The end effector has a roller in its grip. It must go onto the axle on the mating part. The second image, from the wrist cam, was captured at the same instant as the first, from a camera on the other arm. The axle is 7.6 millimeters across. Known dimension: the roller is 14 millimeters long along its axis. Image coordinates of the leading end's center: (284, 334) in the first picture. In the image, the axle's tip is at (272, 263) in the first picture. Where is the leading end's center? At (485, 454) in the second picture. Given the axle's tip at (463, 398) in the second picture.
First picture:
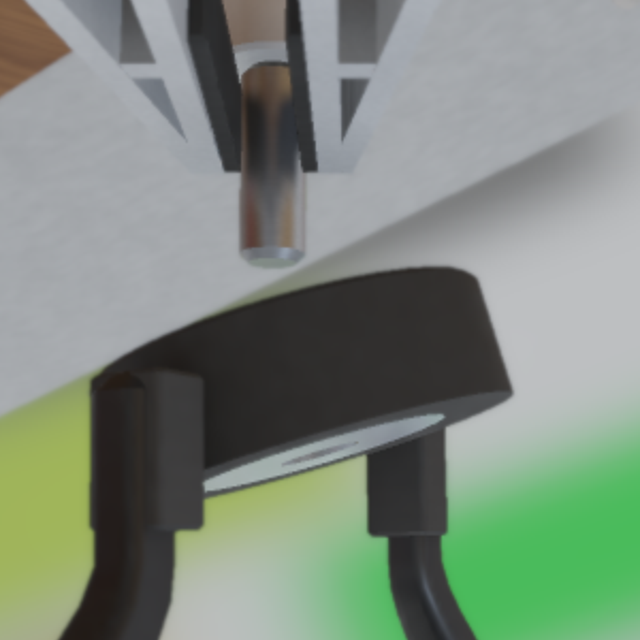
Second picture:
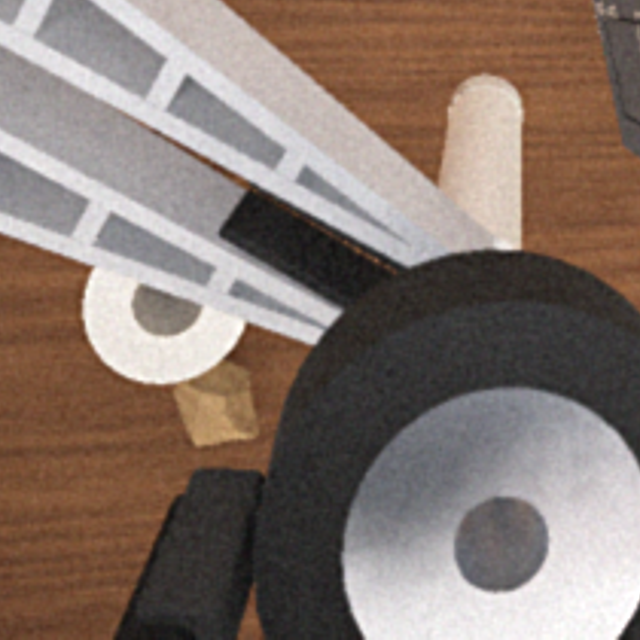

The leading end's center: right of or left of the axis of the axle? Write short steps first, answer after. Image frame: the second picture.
Leading end at (485, 454), axle at (463, 398)
Gap along the axis ≈ 7.7 mm
Pushed straight on, it lands at (487, 400)
Its miss has a component of 24.1 px right
Scale that way ≈ 8.51 px/mm
Offset = 24.1 / 8.51 = 2.8 mm
Answer: right
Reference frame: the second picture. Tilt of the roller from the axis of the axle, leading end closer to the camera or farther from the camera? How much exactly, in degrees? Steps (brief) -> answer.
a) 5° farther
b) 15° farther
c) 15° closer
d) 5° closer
Leading end at (485, 454)
10 mm back along its center line: (496, 515)
If it were straight, that would be at (481, 539)
The difference has a component of 20.7 px closer to the camera
At about 8.11 px/mm, that's 20.7 / 8.11 = 2.6 mm
Its back end leans asin(2.6 / 10) = 15° that way, so its leading end points farther from the camera
Answer: b
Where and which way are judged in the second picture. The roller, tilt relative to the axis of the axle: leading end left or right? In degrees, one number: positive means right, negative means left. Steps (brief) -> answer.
Leading end at (485, 454)
10 mm back along its center line: (496, 515)
If it were straight, that would be at (481, 539)
The difference has a component of 13.0 px right
At about 10.16 px/mm, that's 13.0 / 10.16 = 1.3 mm
Its back end leans asin(1.3 / 10) = 7° that way, so its leading end points left
Answer: -7
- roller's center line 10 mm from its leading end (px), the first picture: (309, 418)
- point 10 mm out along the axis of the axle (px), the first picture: (271, 351)
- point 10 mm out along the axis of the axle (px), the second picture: (458, 470)
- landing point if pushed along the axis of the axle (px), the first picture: (284, 268)
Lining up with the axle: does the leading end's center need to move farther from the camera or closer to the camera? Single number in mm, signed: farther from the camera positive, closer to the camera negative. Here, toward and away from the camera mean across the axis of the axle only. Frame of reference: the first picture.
-2.5
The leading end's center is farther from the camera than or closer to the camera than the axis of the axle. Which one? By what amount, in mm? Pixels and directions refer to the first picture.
2.5 mm farther
